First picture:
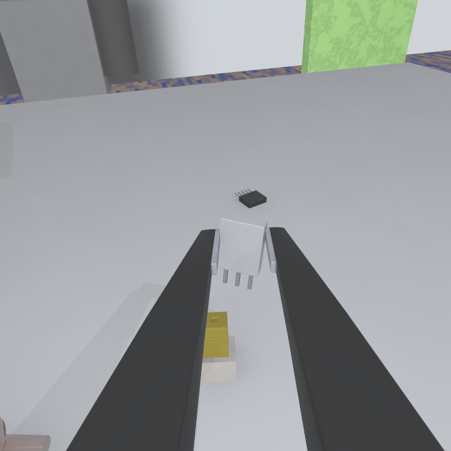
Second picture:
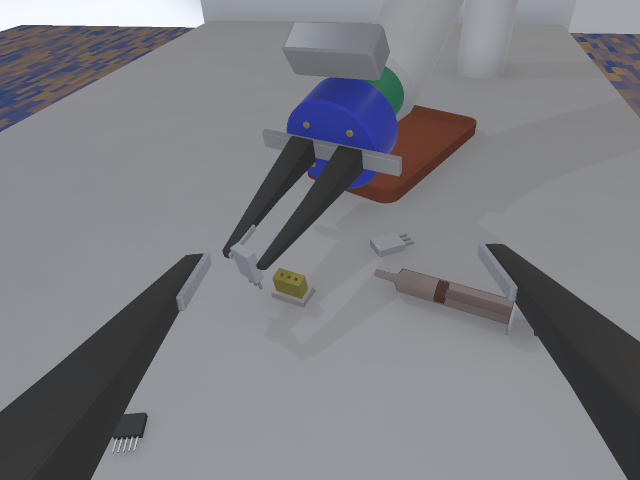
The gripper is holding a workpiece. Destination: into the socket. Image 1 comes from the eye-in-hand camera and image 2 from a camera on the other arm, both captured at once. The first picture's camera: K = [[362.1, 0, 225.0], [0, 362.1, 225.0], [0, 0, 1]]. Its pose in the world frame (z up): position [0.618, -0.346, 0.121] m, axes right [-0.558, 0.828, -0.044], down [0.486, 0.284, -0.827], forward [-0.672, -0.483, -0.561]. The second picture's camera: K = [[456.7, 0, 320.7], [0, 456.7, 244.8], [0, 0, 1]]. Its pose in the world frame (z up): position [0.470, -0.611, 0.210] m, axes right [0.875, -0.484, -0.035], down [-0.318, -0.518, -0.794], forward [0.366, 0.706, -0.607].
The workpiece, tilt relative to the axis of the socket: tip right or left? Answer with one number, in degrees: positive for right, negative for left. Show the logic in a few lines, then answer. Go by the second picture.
Tip at (256, 285)
20 mm back along its center line: (246, 261)
If it were straight, that would be at (248, 264)
The difference has a component of 1.3 px left
At about 1.72 px/mm, that's 1.3 / 1.72 = 0.8 mm
Its tail end leans asin(0.8 / 20) = 2° that way, so its tip points right
Final answer: 2
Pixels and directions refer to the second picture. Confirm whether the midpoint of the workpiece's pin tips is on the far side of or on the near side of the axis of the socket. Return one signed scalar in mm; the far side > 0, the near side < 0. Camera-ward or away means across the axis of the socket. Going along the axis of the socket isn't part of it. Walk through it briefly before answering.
The second picture: tip at (256, 285), socket at (288, 276)
The first picture: tip at (237, 285), socket at (200, 320)
Let g be the gap along the axis, d the offset away from the second picture's camera, and s the offset to the right in the second picture
s ≈ -20.8 mm
In the second picture it looks 0.3 mm out along the axis: 0.65 g + 0.76 d + 0.04 s = 0.3
In the first picture it looks 11.9 mm out along the axis: 0.79 g - 0.49 d - 0.36 s = 11.9
Solving: g = 4.3 mm, d = -2.1 mm
Final answer: -2.1
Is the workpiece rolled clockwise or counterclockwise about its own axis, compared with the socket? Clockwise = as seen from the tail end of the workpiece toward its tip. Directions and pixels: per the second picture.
clockwise
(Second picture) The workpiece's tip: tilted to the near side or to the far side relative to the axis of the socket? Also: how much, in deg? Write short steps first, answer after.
Tip at (256, 285)
20 mm back along its center line: (246, 261)
If it were straight, that would be at (248, 264)
The difference has a component of 3.4 px to the far side
At about 1.23 px/mm, that's 3.4 / 1.23 = 2.8 mm
Its tail end leans asin(2.8 / 20) = 8° that way, so its tip points to the near side
Final answer: 8 degrees to the near side
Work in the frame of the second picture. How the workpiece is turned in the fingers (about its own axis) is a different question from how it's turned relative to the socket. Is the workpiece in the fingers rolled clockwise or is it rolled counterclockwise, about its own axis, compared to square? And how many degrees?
16 degrees clockwise
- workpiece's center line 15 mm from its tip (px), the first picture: (240, 253)
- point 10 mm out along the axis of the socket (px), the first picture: (198, 297)
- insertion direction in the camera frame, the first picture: [0.05, 0.92, 0.40]
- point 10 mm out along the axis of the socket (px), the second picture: (285, 266)
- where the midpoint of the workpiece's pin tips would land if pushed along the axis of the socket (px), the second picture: (257, 289)
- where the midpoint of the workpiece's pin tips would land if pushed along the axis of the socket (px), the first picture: (237, 294)
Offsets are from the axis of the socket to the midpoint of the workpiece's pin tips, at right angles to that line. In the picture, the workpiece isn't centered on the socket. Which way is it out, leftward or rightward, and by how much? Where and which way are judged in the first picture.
Rightward, 14.5 mm
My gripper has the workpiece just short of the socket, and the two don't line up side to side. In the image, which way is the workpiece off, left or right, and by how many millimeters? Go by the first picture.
Right, 14.5 mm
